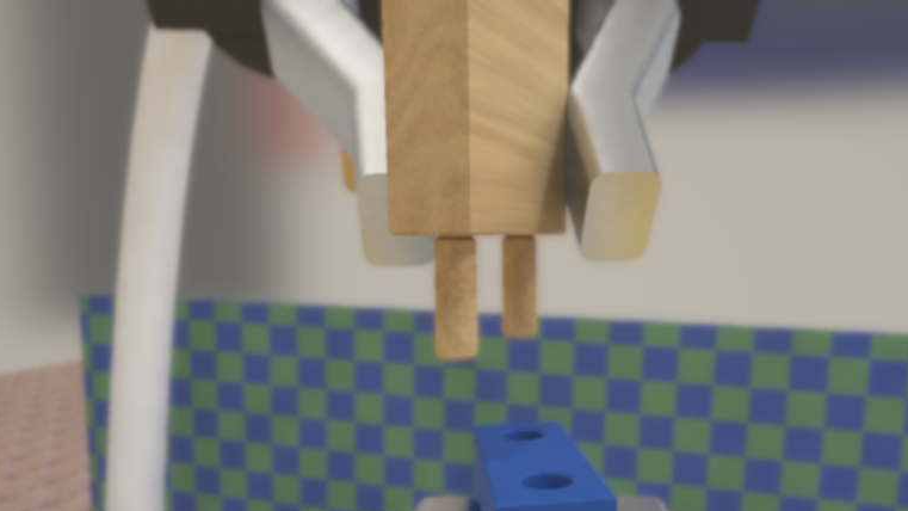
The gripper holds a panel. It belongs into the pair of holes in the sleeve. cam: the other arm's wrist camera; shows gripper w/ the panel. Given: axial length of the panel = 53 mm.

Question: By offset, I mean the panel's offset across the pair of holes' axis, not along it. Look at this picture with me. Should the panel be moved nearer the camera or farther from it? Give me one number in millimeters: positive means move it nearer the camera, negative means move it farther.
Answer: +3.7 mm
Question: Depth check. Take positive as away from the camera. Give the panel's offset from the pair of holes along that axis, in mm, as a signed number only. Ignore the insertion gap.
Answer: +3.7
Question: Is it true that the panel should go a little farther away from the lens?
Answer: No
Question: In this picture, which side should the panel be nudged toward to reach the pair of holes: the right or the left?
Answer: It should be nudged toward the right.
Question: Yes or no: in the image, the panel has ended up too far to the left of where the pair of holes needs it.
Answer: Yes
